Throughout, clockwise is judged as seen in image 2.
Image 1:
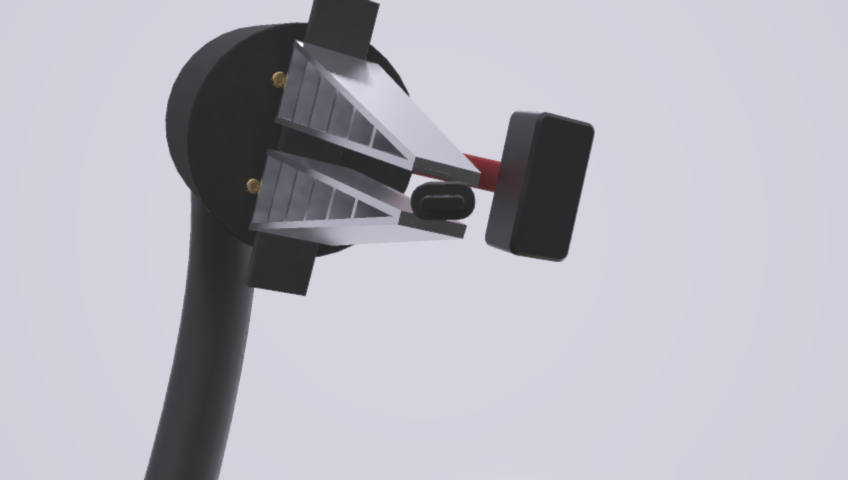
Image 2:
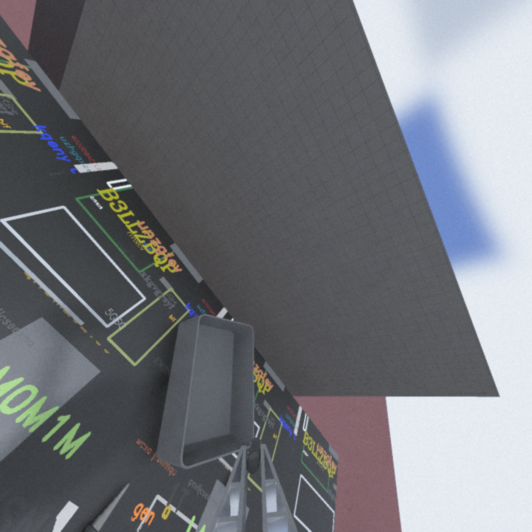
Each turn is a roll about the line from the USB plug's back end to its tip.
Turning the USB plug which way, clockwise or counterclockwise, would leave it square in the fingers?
Counterclockwise

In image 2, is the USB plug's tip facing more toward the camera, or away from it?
Away

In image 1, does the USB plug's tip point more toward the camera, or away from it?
Toward
